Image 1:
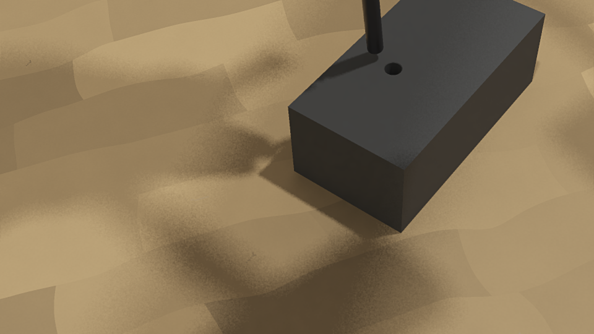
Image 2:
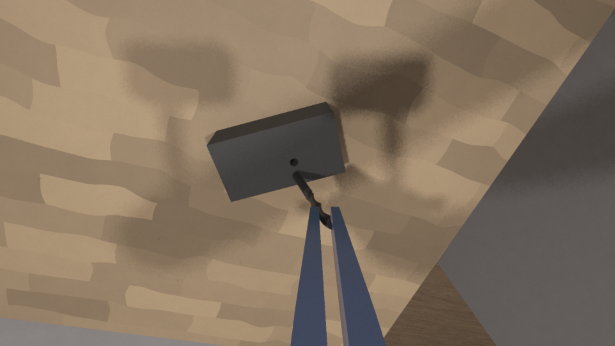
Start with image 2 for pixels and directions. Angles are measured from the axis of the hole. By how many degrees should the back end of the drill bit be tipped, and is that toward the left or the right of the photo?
10°, toward the left.
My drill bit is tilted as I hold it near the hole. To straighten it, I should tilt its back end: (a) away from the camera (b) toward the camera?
a
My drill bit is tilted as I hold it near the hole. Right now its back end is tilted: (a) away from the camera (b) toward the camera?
b
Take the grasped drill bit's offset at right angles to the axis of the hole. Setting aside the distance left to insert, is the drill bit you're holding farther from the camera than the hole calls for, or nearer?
Farther
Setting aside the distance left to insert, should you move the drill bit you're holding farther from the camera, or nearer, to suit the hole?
Nearer
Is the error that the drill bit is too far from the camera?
Yes
